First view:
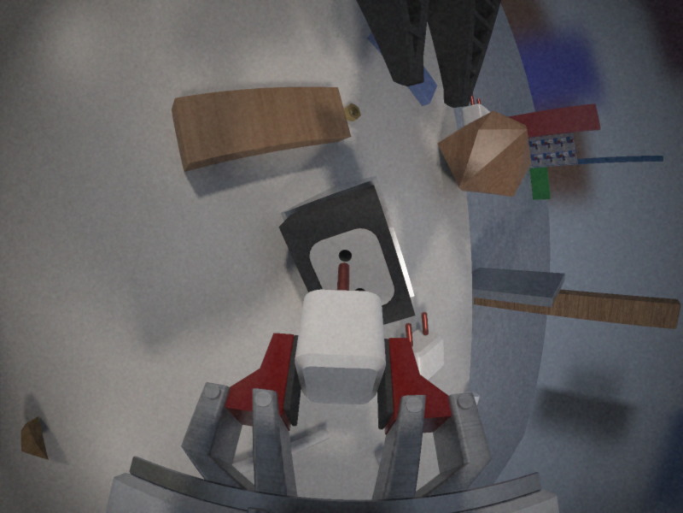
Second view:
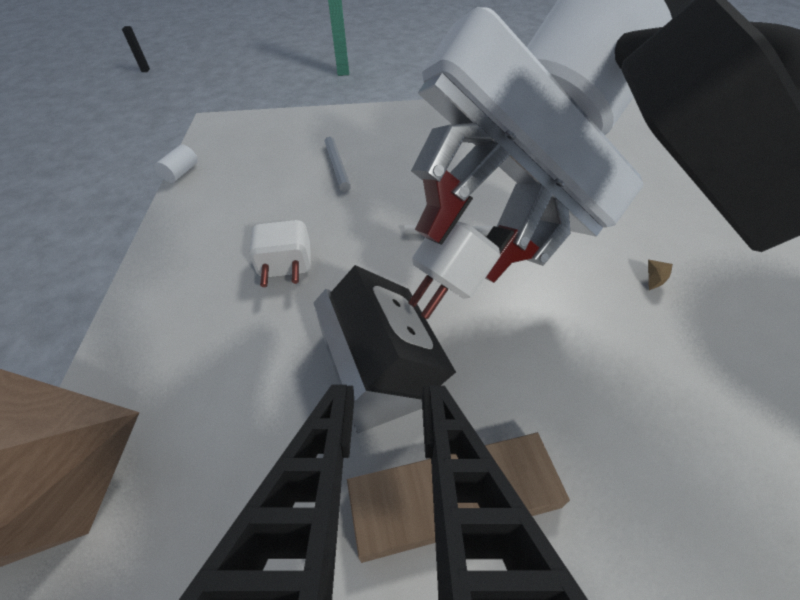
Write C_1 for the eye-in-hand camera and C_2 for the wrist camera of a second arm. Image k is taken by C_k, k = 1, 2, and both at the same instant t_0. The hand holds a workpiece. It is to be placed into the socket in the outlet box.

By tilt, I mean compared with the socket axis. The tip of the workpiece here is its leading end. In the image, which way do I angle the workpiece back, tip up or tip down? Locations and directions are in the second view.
Tip up

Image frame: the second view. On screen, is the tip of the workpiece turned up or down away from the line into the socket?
down

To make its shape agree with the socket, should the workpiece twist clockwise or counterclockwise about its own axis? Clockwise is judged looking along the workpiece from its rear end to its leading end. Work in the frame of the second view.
Counterclockwise

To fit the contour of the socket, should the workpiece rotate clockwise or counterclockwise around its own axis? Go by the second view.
Counterclockwise

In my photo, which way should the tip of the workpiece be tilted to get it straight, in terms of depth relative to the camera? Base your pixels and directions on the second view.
Away from the camera

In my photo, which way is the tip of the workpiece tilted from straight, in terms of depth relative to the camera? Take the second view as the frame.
Toward the camera

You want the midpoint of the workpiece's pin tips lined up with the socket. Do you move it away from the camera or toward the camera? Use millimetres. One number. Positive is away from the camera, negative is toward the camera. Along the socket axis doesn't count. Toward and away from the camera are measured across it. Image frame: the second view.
-2.4
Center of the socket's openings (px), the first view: (352, 275)
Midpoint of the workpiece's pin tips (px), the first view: (343, 282)
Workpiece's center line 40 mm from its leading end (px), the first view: (339, 371)
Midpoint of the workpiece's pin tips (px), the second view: (417, 311)
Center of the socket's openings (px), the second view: (403, 316)
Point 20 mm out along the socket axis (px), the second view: (431, 289)
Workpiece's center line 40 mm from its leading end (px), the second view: (463, 243)
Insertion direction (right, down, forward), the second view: [-0.65, 0.66, 0.37]
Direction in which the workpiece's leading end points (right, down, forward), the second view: [-0.56, 0.83, 0.10]
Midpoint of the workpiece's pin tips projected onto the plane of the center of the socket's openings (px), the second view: (408, 319)
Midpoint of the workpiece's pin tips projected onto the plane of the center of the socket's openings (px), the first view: (344, 276)

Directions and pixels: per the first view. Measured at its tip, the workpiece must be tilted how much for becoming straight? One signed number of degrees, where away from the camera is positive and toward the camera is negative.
+19°

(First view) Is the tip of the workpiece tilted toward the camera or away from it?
toward

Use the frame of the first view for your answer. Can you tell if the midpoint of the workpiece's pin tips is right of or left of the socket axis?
Left

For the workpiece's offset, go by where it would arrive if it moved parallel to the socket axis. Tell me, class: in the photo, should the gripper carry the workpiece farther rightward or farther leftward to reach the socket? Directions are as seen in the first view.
It should carry it farther rightward.
